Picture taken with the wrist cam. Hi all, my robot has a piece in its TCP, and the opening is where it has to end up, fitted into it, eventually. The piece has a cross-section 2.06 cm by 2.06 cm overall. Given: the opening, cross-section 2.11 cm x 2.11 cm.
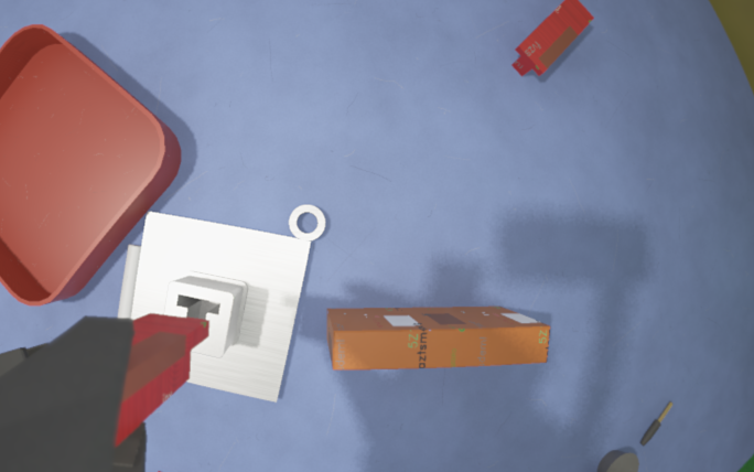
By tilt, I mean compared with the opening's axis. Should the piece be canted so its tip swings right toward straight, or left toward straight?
Left
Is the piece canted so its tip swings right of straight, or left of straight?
Right
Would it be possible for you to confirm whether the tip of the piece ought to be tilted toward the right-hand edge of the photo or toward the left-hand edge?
It ought to be tilted toward the left-hand edge.
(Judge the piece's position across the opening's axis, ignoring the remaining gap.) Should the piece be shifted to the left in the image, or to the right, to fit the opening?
It should be shifted to the left.
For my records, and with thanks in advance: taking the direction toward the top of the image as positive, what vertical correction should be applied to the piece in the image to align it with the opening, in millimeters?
-3 mm
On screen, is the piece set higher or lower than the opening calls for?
higher
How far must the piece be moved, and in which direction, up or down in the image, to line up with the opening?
3 mm down
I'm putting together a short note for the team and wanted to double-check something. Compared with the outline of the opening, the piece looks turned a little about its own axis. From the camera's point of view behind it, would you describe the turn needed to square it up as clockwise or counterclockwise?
Clockwise
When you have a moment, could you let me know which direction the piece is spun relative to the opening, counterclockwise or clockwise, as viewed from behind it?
Counterclockwise
